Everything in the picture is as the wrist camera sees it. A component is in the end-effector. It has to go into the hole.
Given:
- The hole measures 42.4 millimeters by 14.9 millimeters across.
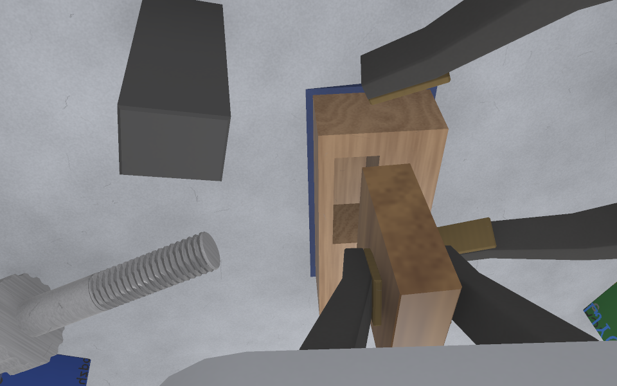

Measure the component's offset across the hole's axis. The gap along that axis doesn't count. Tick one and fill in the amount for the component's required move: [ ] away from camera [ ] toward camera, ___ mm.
Away from camera, 7.2 mm

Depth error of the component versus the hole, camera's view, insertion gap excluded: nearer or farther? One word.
nearer

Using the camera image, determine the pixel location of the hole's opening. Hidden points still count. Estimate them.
(354, 203)

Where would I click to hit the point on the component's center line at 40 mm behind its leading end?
(413, 322)

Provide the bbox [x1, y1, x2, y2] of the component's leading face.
[355, 162, 409, 259]

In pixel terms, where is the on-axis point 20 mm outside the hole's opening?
(362, 246)

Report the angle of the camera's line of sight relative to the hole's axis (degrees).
45°

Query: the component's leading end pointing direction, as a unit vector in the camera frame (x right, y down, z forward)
[-0.11, -0.66, 0.74]

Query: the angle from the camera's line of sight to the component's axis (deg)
47°

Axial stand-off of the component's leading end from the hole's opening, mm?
14.9 mm

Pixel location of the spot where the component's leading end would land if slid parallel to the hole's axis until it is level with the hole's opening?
(372, 184)

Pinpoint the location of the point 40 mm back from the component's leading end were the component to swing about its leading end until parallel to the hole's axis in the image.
(406, 324)
